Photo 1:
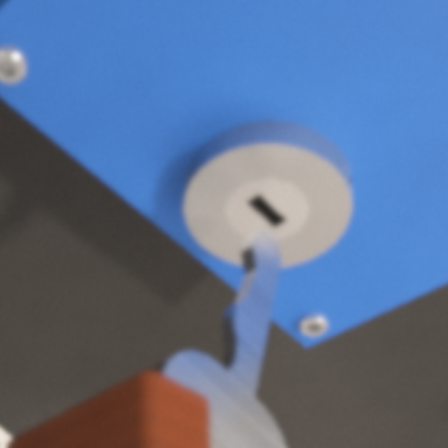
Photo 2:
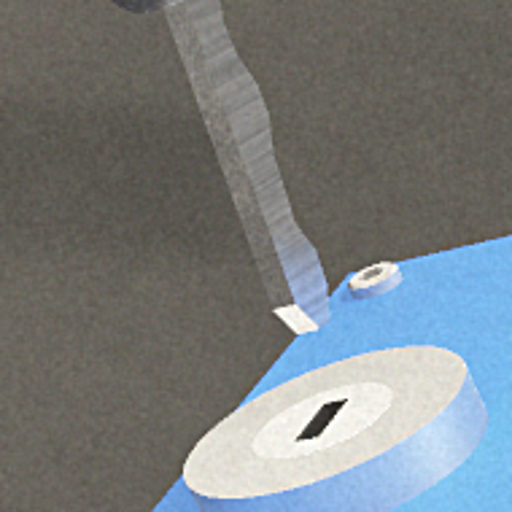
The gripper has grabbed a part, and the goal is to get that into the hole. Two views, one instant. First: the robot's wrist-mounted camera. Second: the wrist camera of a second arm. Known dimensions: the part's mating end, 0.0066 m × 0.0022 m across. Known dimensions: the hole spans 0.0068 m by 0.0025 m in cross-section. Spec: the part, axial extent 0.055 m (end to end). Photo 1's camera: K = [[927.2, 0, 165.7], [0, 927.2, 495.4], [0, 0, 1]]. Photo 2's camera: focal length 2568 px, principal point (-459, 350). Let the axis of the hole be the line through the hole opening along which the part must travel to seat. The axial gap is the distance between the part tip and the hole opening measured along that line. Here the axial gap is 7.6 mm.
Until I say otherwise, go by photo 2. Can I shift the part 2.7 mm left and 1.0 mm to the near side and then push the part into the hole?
No. Swing the part's rear end 5° left and 8° to the near side, pivoting on its tip. Then make that move, and guide it straight in.
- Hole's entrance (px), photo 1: (266, 211)
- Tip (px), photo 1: (264, 234)
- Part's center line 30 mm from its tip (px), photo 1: (231, 386)
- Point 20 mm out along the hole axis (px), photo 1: (262, 314)
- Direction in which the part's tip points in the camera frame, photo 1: [0.20, -0.80, 0.56]
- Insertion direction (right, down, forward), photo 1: [0.08, -0.88, 0.47]
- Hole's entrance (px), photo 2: (321, 420)
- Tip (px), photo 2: (313, 327)
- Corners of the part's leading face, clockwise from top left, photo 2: (297, 334), (307, 326), (330, 321), (320, 328)
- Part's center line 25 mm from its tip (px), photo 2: (214, 54)
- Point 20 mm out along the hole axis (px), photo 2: (226, 218)
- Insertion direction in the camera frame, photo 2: [0.47, 0.86, 0.20]
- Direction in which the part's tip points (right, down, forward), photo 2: [0.36, 0.93, 0.09]
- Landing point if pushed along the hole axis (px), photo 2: (349, 403)
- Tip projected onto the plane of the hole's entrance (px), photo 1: (266, 196)

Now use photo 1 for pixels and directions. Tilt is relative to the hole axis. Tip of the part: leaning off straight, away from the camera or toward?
Away
